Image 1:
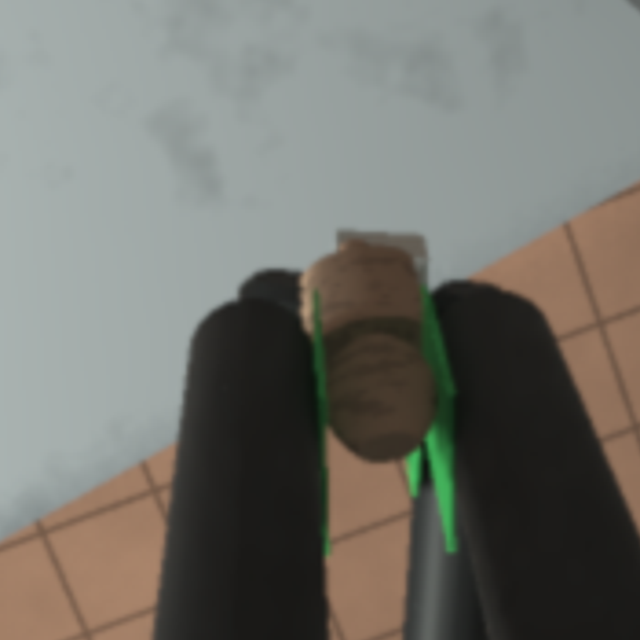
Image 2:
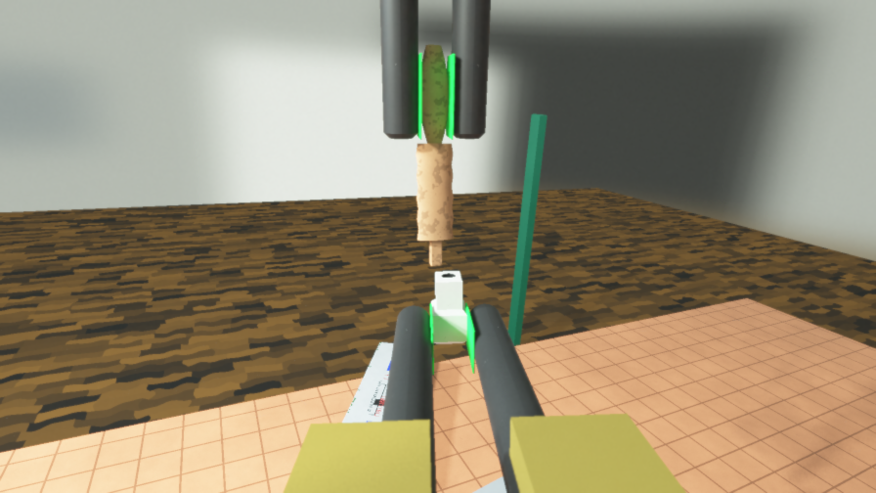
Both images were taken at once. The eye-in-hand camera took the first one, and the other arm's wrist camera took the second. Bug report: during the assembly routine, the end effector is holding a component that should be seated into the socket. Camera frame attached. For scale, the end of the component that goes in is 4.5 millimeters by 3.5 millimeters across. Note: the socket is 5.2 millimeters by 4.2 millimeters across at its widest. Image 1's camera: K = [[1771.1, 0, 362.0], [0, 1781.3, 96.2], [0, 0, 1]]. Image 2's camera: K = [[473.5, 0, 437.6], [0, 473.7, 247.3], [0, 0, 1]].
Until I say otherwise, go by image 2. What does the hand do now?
Swing the component's tail end 7 degrees nearer to the camera, pivoting on its tip. Turn it 14 degrees clockwise, as seen from its tail end. Shift the component 4.4 mm to the right and 9.7 mm nearer to the camera. Then push it straight in.

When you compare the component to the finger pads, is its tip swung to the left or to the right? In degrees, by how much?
0 degrees

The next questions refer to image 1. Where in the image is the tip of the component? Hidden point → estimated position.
(355, 255)

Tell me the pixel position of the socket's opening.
(383, 333)

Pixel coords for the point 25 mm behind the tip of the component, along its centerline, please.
(363, 303)

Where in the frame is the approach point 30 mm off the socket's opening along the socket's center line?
(392, 434)

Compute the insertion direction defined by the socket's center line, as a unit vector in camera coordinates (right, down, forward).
[-0.02, -0.22, 0.97]

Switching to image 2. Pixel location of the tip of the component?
(435, 265)

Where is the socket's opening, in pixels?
(448, 275)

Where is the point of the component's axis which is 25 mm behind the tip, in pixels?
(435, 196)

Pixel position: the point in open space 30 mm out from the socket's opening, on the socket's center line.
(447, 190)

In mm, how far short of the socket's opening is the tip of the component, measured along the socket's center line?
0.4 mm

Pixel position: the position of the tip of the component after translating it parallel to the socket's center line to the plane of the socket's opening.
(435, 265)

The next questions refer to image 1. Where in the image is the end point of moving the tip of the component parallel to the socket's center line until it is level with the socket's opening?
(355, 254)

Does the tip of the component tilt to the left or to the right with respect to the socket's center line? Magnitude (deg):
1 degree left

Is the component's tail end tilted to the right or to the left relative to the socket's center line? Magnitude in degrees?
1 degree right
